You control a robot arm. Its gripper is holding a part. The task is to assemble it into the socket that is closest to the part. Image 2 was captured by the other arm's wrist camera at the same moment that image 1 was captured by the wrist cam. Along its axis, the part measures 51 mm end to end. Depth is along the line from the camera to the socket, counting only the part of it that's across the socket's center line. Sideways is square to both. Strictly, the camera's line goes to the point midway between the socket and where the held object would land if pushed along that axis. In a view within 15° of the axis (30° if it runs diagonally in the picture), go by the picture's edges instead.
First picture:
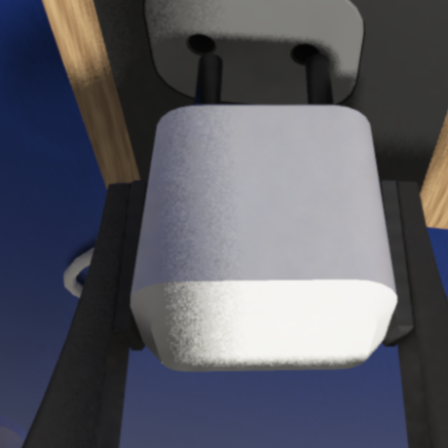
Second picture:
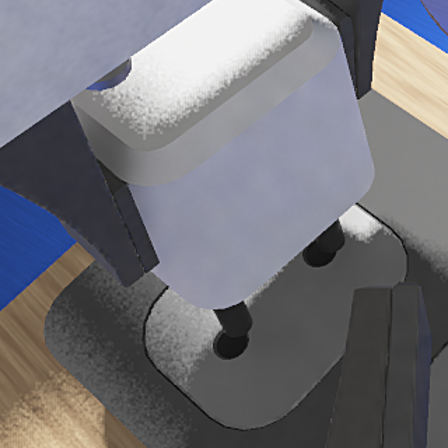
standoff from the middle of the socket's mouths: 0.0016 m
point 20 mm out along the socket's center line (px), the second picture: (231, 236)
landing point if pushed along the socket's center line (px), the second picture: (289, 288)
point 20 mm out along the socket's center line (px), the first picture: (234, 136)
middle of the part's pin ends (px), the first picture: (264, 60)
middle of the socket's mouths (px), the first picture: (253, 49)
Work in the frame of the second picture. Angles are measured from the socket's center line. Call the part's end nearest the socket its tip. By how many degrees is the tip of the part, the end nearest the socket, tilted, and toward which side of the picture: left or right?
7.2° to the left
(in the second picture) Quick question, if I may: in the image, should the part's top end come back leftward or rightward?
It should come back 7.2° leftward.
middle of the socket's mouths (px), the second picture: (276, 295)
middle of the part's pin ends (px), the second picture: (286, 283)
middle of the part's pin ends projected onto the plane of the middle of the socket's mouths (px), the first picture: (265, 54)
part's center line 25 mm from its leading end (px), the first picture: (264, 174)
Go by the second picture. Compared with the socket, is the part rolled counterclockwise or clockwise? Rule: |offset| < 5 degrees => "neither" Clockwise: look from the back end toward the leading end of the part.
neither
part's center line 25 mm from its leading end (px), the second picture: (246, 186)
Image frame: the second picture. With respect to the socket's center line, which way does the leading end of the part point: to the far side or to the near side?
near side
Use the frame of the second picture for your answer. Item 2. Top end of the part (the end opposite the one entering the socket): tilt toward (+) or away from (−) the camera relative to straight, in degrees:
-2.9°
